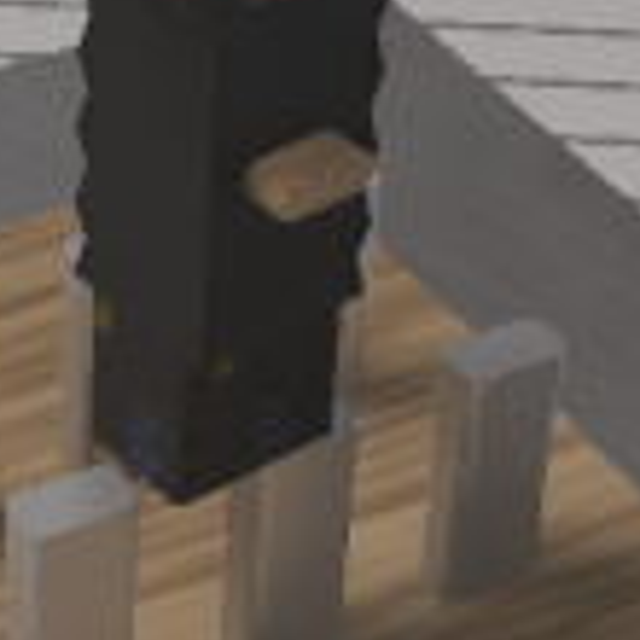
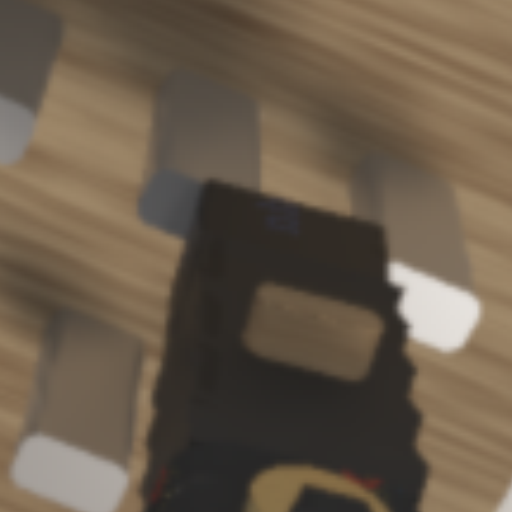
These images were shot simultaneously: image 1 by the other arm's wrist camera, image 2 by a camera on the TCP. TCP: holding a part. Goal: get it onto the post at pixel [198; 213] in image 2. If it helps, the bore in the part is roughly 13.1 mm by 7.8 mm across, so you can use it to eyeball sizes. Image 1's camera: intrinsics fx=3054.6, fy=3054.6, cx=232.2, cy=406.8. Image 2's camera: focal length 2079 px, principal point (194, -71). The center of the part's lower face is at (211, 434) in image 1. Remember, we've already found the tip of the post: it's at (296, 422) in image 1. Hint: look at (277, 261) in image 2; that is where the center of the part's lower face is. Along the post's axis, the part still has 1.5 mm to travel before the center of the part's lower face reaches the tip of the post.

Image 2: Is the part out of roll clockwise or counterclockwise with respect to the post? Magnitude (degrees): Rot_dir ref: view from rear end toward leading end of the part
8.5° counterclockwise
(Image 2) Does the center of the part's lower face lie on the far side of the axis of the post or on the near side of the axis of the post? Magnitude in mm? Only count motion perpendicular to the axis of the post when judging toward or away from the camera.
4.2 mm to the far side
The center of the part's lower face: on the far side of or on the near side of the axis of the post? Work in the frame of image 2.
far side
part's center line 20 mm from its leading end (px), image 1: (220, 265)
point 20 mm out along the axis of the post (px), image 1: (309, 255)
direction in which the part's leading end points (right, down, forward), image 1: [-0.05, 0.78, 0.62]
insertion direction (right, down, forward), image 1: [-0.05, 0.78, 0.62]
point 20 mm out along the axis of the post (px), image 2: (189, 301)
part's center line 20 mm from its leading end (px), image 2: (276, 353)
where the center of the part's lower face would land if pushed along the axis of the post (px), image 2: (277, 254)
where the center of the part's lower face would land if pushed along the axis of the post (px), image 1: (210, 446)
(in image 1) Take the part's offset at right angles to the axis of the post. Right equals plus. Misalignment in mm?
-8.2 mm
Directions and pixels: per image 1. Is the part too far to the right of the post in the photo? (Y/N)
N
